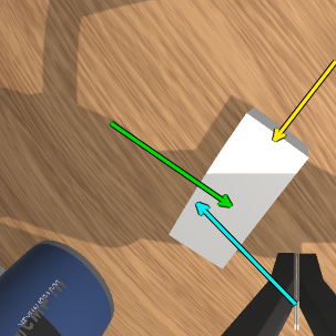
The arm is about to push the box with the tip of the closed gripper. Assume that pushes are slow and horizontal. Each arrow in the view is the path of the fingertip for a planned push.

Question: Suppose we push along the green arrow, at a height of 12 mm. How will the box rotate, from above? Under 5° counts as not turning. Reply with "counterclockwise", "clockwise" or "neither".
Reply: counterclockwise
